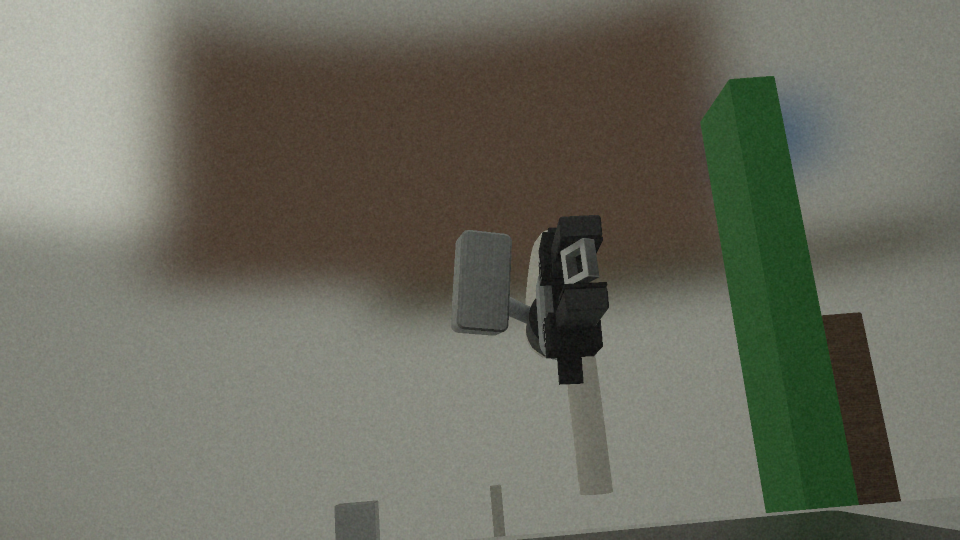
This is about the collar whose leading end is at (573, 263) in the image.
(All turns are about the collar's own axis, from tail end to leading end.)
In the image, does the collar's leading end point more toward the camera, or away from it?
toward
